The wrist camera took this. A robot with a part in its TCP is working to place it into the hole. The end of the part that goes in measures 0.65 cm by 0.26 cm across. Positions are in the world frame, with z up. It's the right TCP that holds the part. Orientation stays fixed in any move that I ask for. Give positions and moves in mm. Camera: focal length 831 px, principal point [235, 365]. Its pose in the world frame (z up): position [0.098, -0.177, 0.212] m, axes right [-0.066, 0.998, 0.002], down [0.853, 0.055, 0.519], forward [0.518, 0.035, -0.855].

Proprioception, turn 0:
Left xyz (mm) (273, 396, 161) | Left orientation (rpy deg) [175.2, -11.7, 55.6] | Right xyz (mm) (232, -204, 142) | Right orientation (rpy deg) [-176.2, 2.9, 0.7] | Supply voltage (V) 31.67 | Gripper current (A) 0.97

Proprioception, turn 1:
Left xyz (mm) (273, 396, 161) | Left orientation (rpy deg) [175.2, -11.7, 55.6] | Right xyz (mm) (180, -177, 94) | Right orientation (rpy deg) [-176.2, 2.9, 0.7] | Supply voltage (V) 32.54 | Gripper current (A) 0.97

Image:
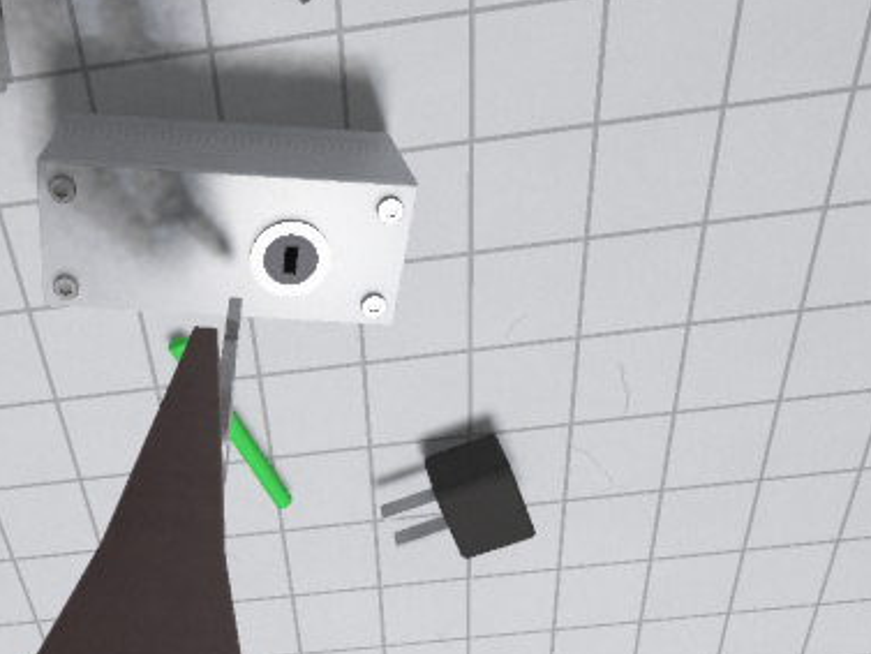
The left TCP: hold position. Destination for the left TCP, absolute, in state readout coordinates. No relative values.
(273, 396, 161)
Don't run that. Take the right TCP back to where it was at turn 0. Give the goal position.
(232, -204, 142)
